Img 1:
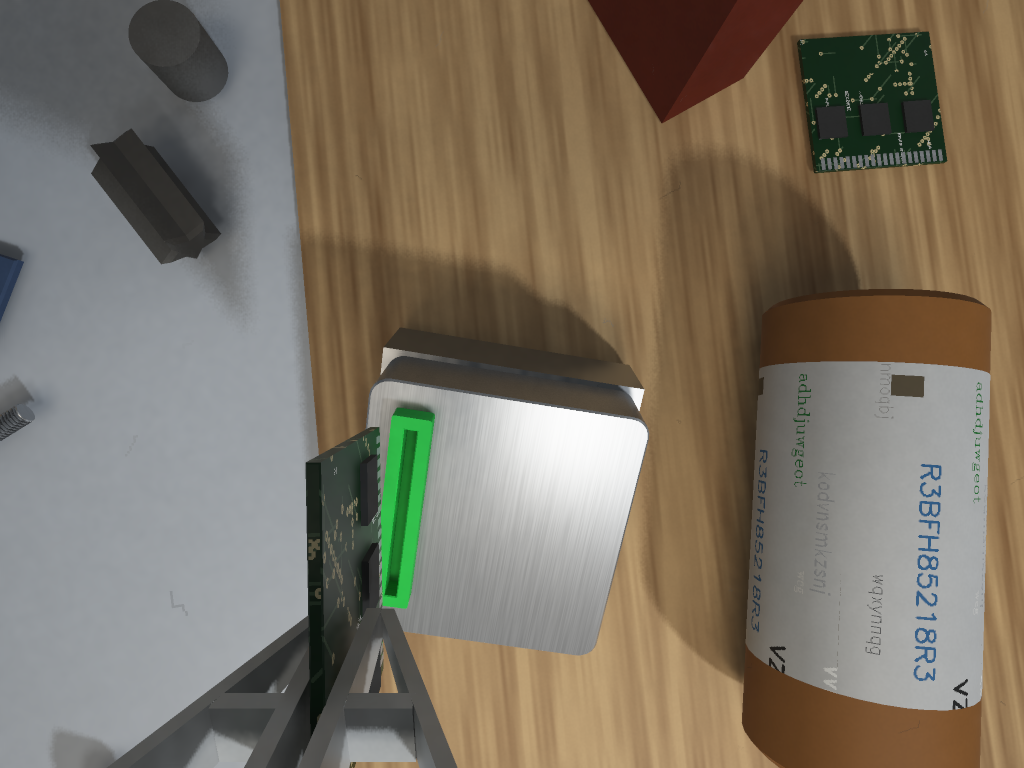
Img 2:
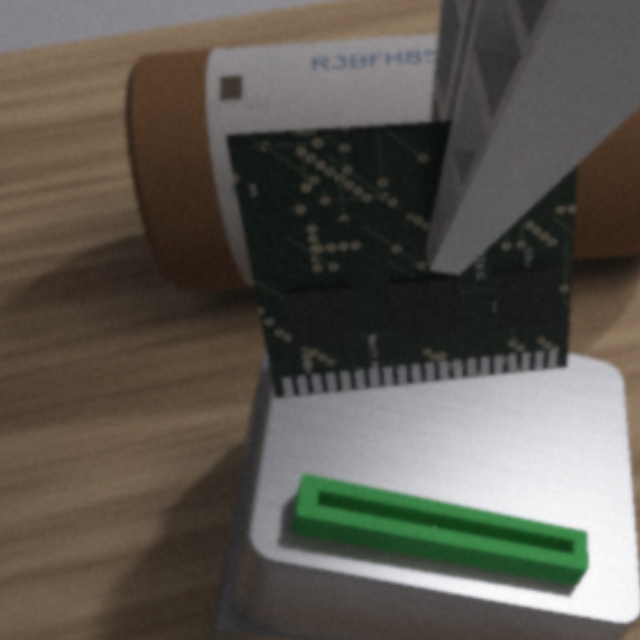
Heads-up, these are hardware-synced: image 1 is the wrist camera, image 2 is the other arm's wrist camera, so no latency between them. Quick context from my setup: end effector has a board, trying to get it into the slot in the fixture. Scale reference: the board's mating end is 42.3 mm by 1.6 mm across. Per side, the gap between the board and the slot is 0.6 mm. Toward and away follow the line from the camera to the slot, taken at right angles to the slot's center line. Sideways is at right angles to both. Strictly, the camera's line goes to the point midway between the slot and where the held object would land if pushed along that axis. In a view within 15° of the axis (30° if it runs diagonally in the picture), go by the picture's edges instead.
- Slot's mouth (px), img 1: [399, 517]
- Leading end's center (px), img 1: [377, 547]
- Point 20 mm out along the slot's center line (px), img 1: [381, 570]
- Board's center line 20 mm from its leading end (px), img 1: [355, 588]
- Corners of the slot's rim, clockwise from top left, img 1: [404, 429], [417, 431], [396, 597], [384, 595]
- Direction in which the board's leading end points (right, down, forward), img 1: [-0.08, -0.02, 1.00]
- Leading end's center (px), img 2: [424, 379]
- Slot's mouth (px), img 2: [450, 522]
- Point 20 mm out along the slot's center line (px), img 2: [485, 446]
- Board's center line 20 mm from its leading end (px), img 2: [417, 271]
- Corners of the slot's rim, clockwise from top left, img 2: [319, 490], [573, 540], [573, 553], [317, 504]
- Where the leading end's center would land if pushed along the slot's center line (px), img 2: [375, 506]
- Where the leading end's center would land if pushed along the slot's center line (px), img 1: [407, 469]
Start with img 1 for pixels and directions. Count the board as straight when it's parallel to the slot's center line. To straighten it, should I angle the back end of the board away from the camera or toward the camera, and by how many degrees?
Away from the camera, 17.6 degrees
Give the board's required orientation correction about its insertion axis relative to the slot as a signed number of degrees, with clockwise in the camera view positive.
9.6°
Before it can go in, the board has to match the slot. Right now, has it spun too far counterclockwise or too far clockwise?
counterclockwise
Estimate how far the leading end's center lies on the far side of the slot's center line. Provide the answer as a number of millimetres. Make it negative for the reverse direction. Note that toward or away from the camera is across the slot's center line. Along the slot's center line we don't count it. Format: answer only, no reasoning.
-12
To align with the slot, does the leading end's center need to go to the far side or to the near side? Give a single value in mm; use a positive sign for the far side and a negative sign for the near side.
+12
